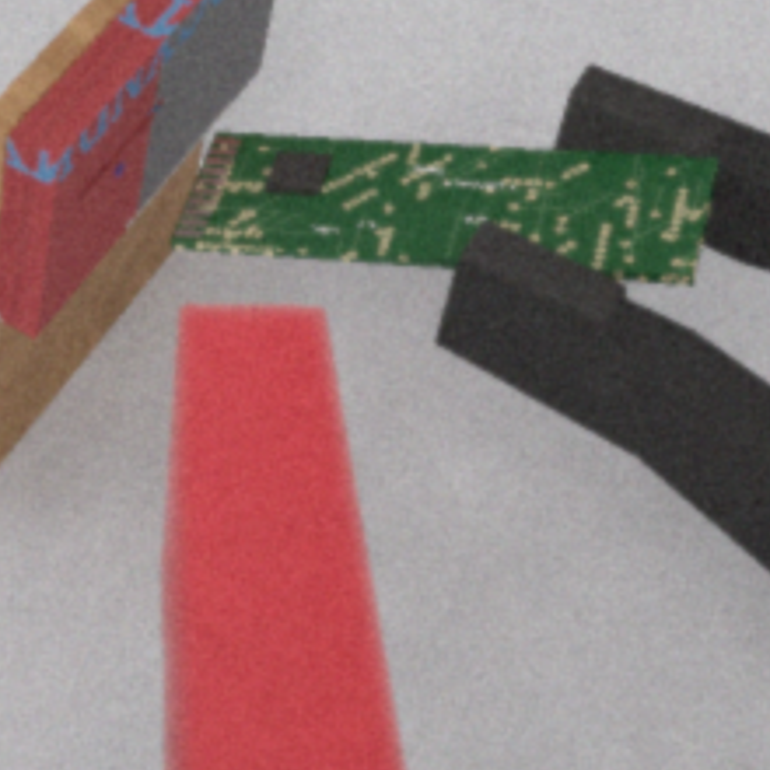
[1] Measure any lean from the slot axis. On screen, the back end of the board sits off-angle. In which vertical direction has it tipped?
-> Up

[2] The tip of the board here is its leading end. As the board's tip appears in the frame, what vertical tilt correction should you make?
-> Tip tilted up
